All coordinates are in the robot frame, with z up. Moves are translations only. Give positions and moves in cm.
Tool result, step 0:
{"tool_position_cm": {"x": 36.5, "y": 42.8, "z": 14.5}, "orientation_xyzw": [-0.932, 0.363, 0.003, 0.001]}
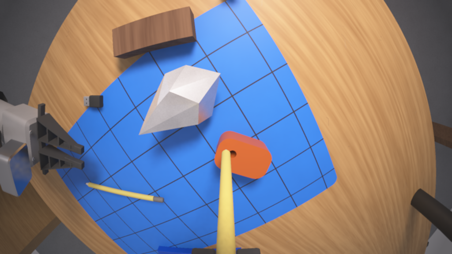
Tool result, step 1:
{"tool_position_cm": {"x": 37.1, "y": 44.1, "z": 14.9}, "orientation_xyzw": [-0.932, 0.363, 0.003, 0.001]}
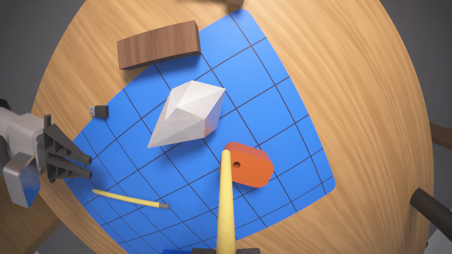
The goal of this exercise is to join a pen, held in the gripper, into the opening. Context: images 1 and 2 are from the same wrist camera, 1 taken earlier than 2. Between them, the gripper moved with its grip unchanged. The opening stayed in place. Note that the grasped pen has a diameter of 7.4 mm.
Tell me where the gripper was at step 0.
{"x": 36.5, "y": 42.8, "z": 14.5}

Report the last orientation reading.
[-0.932, 0.363, 0.003, 0.001]

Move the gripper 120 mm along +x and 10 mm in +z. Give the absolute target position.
{"x": 49.1, "y": 44.1, "z": 15.9}
